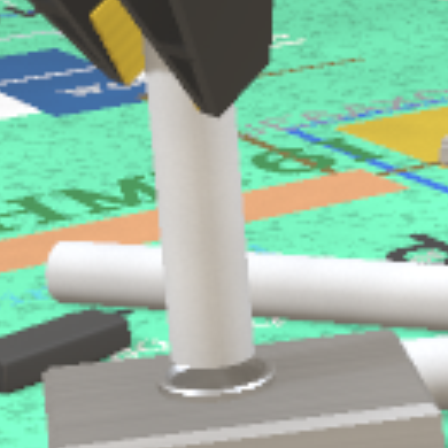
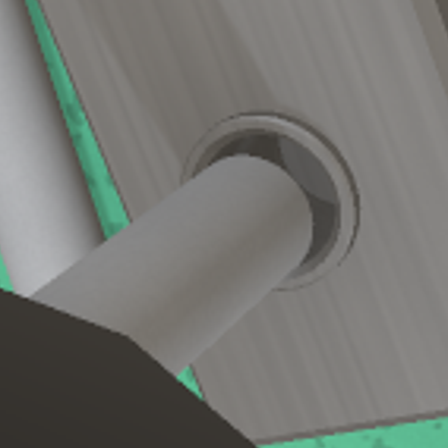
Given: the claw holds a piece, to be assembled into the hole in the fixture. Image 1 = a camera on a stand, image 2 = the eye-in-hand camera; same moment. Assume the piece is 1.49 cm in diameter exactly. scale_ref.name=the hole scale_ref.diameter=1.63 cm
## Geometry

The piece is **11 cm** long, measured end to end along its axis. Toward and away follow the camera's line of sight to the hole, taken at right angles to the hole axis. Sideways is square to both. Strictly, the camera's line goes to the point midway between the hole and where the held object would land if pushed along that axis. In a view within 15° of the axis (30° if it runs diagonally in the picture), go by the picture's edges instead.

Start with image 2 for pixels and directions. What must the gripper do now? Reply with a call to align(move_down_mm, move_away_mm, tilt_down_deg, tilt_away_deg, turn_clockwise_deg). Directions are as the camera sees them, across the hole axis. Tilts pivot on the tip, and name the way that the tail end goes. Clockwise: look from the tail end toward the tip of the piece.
align(-0.1, -0.4, 0, 0, 0)
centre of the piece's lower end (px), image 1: (213, 354)
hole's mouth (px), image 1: (216, 371)
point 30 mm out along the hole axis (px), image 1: (202, 211)
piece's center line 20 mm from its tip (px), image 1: (203, 248)
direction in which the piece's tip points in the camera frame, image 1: [0.04, 0.96, 0.27]
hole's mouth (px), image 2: (263, 206)
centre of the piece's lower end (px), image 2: (250, 218)
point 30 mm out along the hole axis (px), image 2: (137, 308)
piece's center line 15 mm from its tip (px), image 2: (189, 267)
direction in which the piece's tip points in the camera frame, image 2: [0.55, -0.39, 0.74]
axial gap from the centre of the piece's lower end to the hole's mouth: 3.2 mm
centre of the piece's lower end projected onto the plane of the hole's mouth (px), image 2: (261, 208)
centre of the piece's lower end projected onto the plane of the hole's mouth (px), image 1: (214, 371)
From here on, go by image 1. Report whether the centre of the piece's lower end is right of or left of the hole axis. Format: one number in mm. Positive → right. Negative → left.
-0.3
